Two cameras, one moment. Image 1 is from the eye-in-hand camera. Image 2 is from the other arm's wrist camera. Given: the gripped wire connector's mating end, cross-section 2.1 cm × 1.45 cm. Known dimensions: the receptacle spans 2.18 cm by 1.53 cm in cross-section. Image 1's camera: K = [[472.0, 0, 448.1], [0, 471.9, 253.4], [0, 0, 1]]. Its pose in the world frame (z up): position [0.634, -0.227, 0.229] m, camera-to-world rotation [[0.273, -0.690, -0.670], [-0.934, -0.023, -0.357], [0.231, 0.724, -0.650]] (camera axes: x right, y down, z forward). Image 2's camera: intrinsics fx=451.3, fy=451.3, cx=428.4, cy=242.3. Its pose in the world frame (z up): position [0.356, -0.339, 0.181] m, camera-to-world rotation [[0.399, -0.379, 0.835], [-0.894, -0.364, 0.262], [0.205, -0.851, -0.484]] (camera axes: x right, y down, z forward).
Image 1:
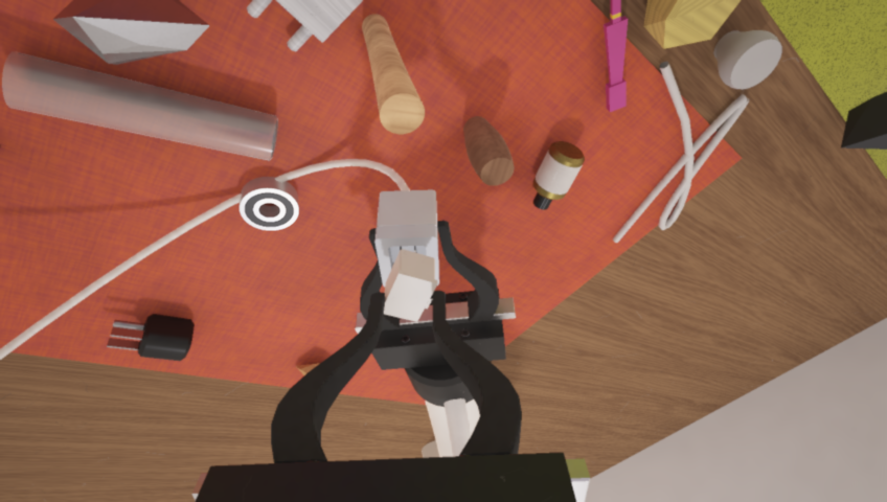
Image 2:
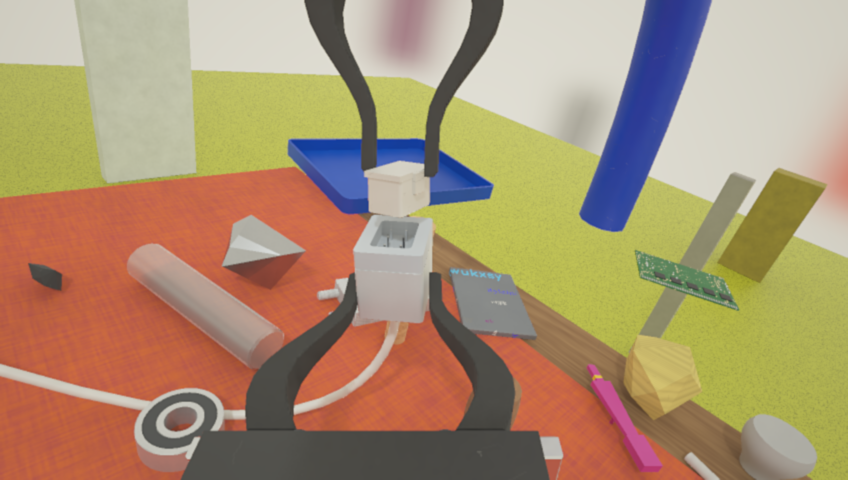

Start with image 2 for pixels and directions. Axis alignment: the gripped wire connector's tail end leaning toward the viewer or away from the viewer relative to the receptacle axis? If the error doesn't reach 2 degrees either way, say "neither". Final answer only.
away
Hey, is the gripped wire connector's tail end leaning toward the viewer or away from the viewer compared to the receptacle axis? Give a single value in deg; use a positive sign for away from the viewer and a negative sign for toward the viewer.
7
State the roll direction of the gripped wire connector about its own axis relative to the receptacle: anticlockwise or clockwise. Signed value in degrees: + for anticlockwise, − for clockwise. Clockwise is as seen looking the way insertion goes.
-23
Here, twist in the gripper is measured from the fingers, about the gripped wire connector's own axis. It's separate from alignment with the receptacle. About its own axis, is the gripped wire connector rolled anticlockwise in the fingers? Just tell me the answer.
no
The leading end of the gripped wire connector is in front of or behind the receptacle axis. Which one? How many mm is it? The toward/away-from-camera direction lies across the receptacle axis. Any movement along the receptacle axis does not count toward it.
behind, 4.7 mm
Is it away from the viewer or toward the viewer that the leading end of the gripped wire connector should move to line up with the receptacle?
toward
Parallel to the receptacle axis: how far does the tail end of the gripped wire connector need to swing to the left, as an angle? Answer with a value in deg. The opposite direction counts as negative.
1
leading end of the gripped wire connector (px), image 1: (409, 271)
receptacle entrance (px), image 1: (408, 263)
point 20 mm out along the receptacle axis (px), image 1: (407, 302)
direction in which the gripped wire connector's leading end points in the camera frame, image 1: [-0.03, -0.66, 0.75]
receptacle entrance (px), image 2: (395, 233)
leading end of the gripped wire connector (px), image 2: (400, 208)
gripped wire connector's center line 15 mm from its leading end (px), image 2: (399, 168)
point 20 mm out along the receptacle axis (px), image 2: (394, 183)
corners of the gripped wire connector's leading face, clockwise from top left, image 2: (367, 211), (399, 198), (430, 204), (400, 218)
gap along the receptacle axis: 8.4 mm
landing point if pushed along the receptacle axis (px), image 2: (400, 228)
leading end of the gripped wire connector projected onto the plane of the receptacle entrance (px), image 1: (410, 255)
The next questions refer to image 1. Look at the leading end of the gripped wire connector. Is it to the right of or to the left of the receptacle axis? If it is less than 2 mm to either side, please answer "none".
none
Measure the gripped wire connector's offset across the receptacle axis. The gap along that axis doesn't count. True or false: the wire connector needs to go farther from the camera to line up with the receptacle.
True
